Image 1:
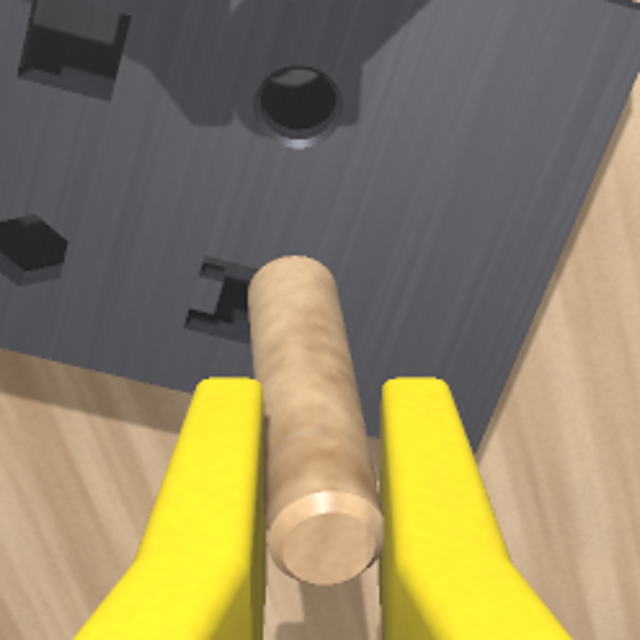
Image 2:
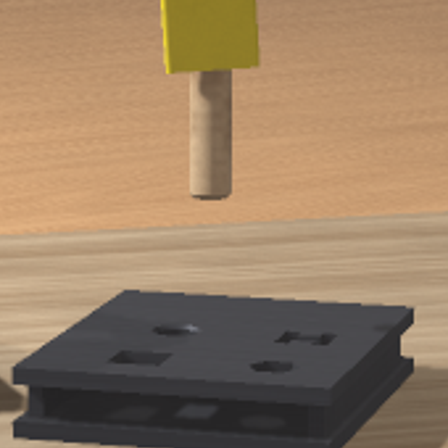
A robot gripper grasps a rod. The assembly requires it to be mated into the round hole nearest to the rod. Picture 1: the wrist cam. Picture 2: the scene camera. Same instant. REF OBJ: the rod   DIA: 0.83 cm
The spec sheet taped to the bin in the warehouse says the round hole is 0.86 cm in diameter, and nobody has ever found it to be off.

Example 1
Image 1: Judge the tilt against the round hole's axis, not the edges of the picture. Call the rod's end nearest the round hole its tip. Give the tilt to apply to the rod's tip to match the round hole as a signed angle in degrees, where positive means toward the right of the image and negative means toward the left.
+6°

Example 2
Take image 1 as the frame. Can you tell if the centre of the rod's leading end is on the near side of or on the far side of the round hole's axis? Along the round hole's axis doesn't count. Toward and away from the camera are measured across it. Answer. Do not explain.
Far side

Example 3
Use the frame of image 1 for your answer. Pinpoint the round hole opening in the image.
(298, 107)

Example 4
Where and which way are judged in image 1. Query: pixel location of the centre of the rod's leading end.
(291, 289)

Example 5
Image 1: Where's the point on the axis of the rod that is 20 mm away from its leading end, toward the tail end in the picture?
(311, 428)

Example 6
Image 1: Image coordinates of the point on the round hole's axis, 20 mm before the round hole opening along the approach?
(294, 192)

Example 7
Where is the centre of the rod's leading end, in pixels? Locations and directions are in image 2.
(210, 198)

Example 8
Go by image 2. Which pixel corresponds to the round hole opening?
(176, 330)

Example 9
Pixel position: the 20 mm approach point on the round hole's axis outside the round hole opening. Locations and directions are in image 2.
(176, 231)

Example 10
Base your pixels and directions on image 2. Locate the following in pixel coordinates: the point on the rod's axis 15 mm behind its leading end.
(210, 121)

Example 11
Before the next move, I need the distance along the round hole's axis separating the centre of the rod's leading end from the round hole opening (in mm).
26.5

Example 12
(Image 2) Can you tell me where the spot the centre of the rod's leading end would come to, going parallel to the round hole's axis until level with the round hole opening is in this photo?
(210, 330)

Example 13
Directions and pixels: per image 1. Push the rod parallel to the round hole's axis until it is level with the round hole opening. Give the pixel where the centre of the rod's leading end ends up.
(297, 161)

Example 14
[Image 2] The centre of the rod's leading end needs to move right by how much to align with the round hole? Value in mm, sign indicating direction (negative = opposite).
-6.7

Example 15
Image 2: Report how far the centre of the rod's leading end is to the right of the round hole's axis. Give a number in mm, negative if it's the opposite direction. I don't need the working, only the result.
6.7
